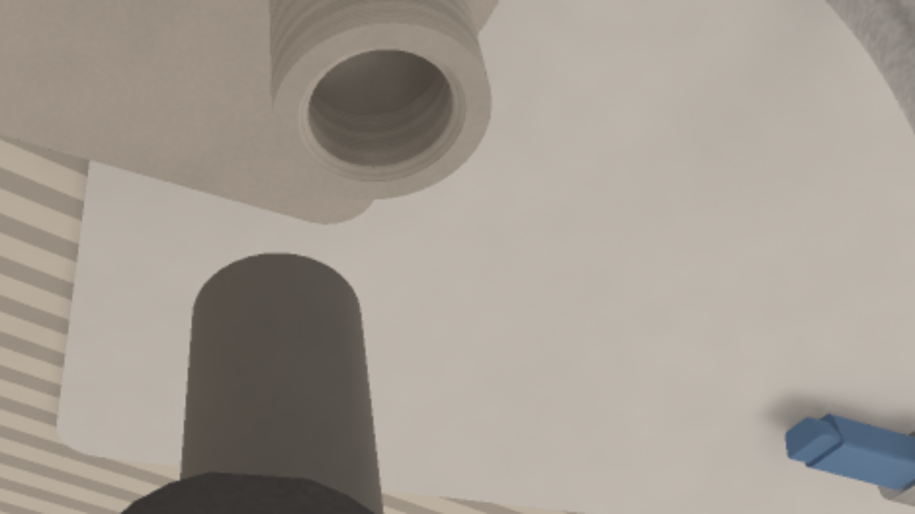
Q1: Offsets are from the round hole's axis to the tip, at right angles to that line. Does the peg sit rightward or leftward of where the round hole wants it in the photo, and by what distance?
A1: Leftward, 11 mm
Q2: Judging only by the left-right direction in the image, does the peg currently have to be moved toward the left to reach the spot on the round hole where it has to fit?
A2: No
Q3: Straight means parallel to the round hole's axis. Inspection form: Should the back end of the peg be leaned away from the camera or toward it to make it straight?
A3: The back end should be leaned 8° away from the camera.
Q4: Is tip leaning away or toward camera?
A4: away
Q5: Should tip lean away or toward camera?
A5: toward
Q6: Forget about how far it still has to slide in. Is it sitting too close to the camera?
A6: Yes
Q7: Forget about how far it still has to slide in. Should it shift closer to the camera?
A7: No
